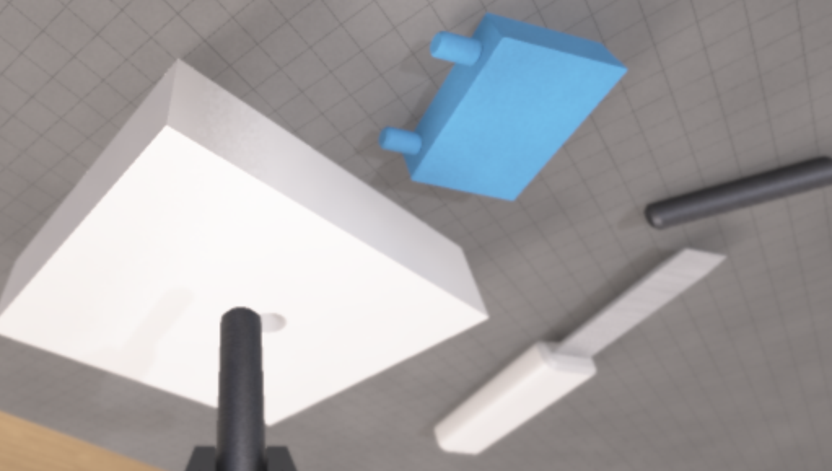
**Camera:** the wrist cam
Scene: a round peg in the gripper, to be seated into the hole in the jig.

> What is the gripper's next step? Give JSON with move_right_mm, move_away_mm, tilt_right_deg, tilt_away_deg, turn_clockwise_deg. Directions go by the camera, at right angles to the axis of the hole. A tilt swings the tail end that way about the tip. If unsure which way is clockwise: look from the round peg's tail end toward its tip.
{"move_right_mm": 6.2, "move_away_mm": 41.4, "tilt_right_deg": 0, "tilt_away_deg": 0, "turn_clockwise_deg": 0}

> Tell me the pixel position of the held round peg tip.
[240, 314]

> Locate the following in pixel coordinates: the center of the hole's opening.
[268, 322]

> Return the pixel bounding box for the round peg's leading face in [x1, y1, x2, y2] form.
[226, 306, 254, 321]

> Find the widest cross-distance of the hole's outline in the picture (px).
38

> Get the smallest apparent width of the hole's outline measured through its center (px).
20

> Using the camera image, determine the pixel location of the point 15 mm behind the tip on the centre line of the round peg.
[240, 391]

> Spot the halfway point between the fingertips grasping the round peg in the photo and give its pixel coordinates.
[240, 461]

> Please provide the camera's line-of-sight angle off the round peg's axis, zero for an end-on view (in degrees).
57

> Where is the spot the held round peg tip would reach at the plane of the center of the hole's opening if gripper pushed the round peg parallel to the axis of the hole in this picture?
[240, 222]

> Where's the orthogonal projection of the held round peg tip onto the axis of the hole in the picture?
[272, 408]
